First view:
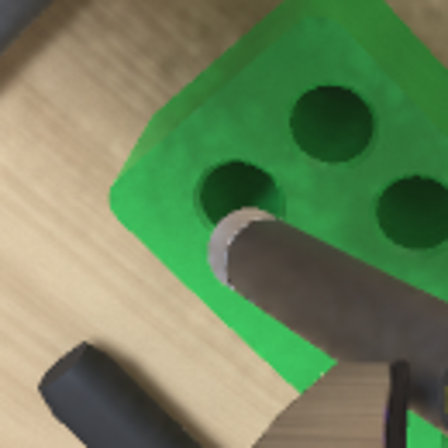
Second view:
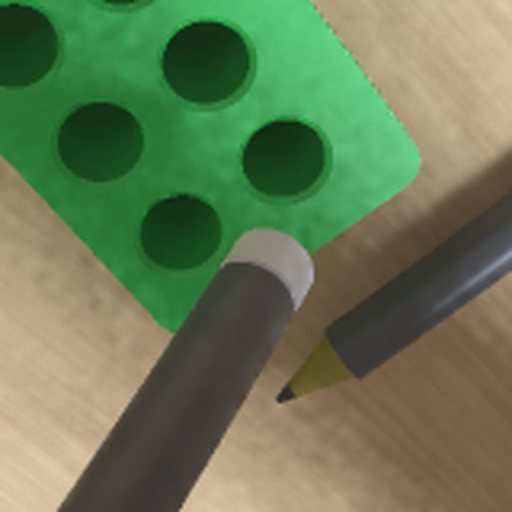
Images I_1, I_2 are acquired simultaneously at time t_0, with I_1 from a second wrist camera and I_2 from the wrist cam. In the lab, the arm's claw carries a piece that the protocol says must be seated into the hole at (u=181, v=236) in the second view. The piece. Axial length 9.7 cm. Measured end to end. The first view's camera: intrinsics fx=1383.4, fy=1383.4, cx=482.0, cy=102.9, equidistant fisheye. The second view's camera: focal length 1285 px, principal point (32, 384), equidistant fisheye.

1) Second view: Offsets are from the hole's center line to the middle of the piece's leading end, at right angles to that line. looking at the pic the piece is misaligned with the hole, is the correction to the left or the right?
to the left
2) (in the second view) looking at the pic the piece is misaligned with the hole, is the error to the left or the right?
to the right
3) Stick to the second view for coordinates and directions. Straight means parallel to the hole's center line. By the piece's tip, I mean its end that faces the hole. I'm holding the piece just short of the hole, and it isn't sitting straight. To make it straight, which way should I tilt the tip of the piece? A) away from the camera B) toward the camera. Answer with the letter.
A
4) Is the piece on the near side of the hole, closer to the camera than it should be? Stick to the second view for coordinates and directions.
Yes
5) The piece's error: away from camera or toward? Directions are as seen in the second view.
Toward the camera.
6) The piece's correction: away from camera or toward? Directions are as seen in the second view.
Away from the camera.
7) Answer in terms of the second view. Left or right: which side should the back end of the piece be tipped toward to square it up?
Right
